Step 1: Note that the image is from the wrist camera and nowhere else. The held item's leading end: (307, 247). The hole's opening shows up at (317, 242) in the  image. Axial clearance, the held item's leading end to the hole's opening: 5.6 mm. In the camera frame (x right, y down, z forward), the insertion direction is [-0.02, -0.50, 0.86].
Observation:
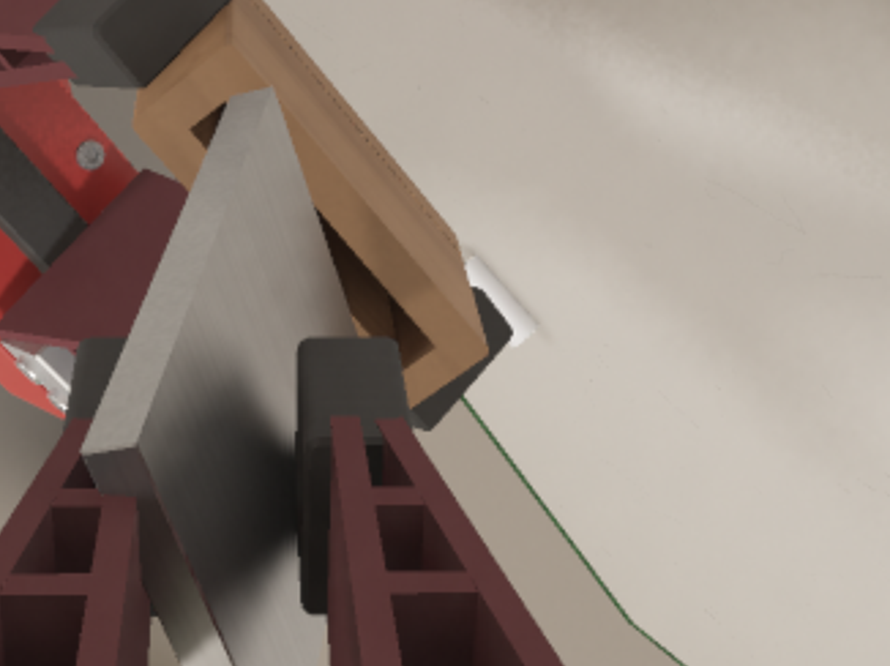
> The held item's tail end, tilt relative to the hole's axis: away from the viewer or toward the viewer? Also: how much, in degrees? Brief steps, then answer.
Tip at (307, 247)
50 mm back along its center line: (201, 601)
If it were straight, that would be at (333, 539)
The difference has a component of 60.2 px away from the viewer
At about 11.64 px/mm, that's 60.2 / 11.64 = 5.2 mm
Its tail end leans asin(5.2 / 50) = 6° that way, so its tip points toward the viewer
Answer: Away, 6°

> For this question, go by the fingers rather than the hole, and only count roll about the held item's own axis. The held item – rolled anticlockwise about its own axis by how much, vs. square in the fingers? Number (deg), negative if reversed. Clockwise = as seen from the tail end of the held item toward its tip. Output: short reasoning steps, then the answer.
Across its tip, its midline runs from (287, 251) to (327, 243)
Square in the fingers, that would run from (285, 245) to (328, 249)
So it's rolled about 19° anticlockwise
Answer: 19

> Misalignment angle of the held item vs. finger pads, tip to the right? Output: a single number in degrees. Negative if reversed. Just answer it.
11

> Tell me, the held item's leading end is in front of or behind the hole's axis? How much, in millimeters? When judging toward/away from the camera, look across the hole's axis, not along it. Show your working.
Tip at (307, 247), hole at (317, 242)
Gap along the axis ≈ 5.6 mm
Pushed straight in, it lands at (305, 224)
Its miss has a component of 19.0 px toward the viewer
Scale that way ≈ 9.4 px/mm
Offset = 19.0 / 9.4 = 2.0 mm
Answer: In front, 2.0 mm

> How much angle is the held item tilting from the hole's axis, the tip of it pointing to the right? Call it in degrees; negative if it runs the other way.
11

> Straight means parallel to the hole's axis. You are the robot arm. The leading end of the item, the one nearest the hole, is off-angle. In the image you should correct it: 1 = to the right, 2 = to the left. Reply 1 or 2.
2

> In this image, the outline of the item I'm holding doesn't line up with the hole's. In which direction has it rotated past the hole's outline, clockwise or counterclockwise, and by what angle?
Clockwise, 21°.

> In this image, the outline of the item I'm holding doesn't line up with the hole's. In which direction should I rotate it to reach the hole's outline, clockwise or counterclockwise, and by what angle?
Counterclockwise, 21°.

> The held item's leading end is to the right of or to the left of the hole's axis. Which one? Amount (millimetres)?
Left, 1.0 mm
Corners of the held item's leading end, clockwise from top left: (231, 95), (273, 85), (375, 385), (337, 391)
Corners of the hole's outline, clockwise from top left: (188, 129), (224, 101), (436, 347), (401, 371)
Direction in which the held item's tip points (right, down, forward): [0.17, -0.60, 0.78]
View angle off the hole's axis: 24°
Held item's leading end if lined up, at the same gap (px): (319, 265)
